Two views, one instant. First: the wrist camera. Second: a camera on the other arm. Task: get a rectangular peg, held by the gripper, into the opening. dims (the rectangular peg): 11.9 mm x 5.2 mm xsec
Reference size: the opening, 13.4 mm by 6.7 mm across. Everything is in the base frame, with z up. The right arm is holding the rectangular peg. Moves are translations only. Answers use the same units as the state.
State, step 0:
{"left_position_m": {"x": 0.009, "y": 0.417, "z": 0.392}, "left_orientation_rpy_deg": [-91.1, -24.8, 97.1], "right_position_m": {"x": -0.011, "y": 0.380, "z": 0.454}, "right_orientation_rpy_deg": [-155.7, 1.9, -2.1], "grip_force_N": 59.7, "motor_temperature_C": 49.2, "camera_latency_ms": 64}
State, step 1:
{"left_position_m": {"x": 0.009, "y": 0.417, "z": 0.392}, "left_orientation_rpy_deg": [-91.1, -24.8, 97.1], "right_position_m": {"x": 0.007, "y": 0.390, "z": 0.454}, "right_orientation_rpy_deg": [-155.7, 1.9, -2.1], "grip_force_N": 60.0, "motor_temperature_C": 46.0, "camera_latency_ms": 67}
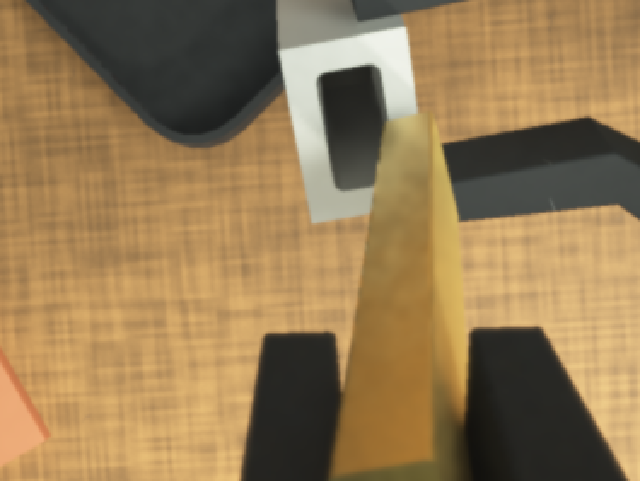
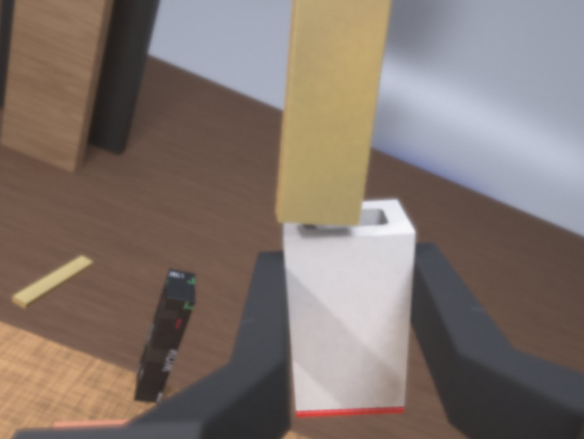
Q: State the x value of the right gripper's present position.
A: 0.007
